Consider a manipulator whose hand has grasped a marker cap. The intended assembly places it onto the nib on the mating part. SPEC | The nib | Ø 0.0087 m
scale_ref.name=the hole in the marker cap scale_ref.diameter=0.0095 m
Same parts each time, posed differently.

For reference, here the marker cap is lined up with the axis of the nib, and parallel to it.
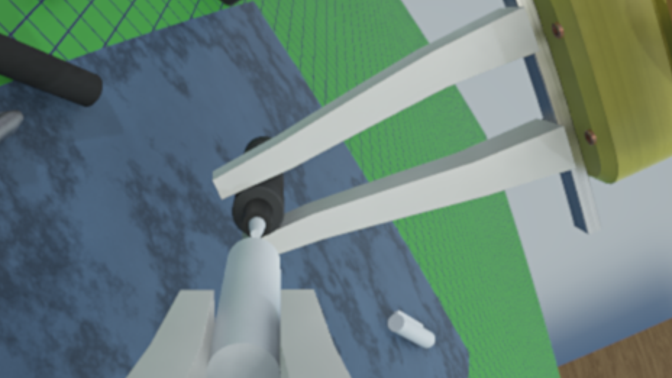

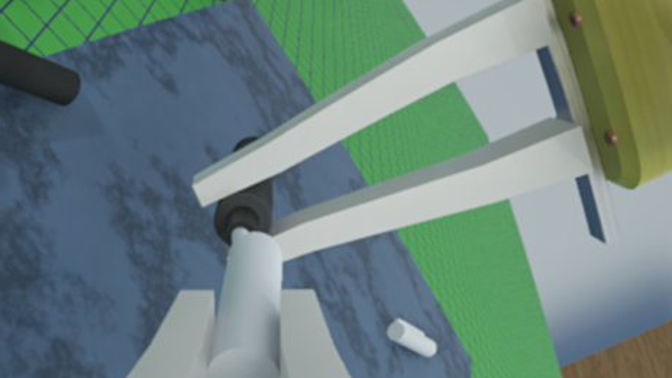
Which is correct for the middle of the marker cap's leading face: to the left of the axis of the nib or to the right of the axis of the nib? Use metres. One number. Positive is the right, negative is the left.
0.004
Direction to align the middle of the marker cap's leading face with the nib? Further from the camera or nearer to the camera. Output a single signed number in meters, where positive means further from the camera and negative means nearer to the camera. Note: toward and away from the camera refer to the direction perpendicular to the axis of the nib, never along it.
-0.002
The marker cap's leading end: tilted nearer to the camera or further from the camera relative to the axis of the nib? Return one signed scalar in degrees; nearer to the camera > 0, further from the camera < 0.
2
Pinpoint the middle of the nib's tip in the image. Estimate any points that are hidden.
(238, 247)
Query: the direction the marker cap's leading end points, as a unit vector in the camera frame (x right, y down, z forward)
[0.00, -0.42, 0.91]

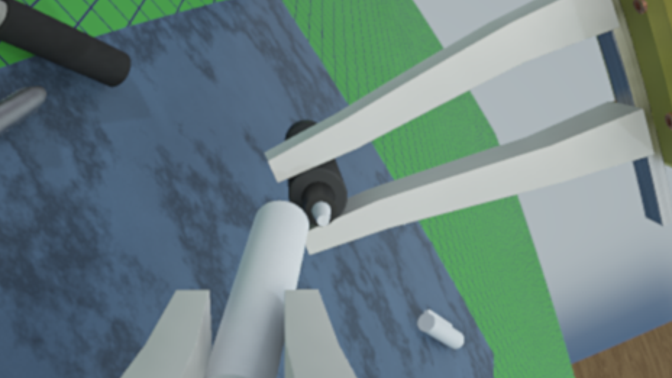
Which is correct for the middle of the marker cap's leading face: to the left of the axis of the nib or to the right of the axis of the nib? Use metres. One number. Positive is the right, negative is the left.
-0.009
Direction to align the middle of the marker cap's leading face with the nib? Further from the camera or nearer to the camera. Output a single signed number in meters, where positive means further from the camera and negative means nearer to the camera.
0.001
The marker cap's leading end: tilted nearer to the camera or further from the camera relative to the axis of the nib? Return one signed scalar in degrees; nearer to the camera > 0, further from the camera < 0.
15
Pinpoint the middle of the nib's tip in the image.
(323, 220)
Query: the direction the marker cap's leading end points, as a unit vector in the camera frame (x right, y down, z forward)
[0.14, -0.62, 0.77]

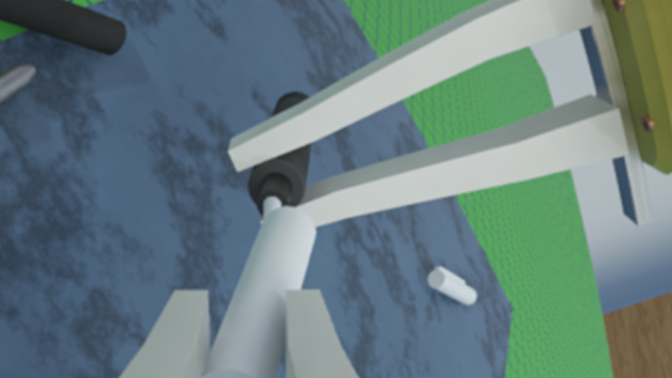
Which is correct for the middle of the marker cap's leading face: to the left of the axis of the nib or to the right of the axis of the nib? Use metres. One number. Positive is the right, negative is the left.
0.005
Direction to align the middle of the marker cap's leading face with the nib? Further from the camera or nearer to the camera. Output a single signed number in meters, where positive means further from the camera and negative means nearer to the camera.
0.002
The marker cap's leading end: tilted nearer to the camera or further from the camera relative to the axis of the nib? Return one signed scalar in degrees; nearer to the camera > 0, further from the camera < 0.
9
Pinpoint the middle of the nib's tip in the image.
(268, 217)
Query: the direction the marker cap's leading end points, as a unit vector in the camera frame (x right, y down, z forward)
[0.18, -0.59, 0.79]
